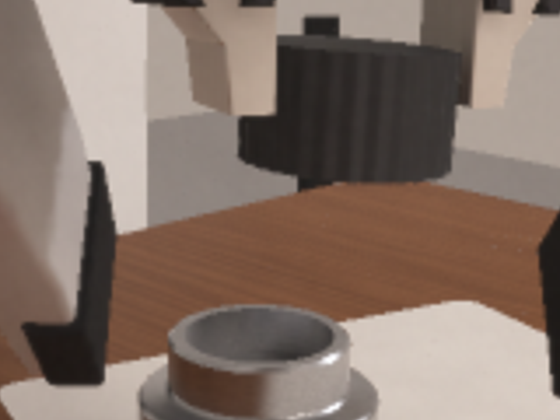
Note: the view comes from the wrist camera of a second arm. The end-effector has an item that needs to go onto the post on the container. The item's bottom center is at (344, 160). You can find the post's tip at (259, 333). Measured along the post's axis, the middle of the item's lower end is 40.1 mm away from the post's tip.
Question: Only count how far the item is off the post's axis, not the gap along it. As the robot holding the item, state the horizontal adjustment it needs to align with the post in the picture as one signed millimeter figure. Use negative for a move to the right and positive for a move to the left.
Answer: +19 mm

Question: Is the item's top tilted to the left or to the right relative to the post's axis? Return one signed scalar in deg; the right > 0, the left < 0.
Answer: +2

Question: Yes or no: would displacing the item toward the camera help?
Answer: Yes

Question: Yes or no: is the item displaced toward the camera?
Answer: No
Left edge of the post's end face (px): (172, 331)
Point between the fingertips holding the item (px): (352, 102)
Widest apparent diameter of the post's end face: 176 px
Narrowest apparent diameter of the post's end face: 64 px
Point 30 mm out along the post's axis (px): (261, 209)
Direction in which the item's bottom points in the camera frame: [-0.06, 0.94, 0.34]
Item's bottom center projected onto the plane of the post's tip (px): (337, 323)
